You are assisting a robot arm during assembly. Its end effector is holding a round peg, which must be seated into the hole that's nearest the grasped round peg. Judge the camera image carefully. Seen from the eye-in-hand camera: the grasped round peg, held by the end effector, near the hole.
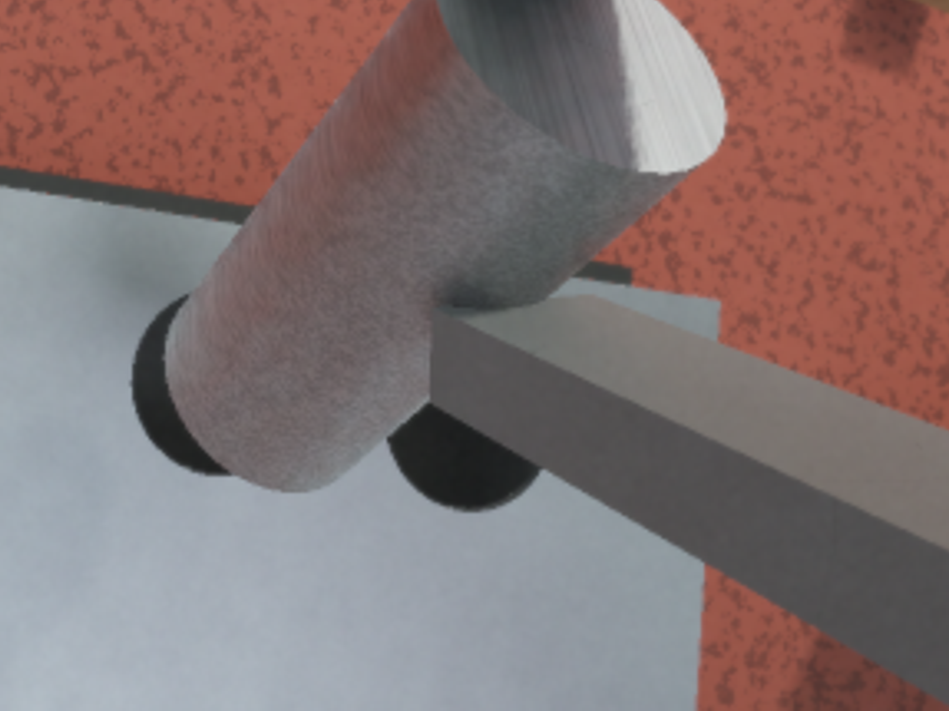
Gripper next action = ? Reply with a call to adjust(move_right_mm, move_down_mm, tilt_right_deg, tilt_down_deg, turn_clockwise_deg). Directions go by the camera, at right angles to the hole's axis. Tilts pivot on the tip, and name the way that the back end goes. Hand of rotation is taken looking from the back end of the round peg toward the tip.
adjust(3.6, 7.2, -10, 36, 0)
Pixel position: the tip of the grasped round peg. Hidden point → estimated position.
(266, 381)
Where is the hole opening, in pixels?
(219, 381)
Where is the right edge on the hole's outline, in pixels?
(307, 379)
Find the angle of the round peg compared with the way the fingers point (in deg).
44°
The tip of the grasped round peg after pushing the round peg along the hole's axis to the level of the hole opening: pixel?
(195, 333)
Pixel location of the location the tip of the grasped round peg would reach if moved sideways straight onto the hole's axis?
(295, 440)
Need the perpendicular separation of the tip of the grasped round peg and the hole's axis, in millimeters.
8.1 mm
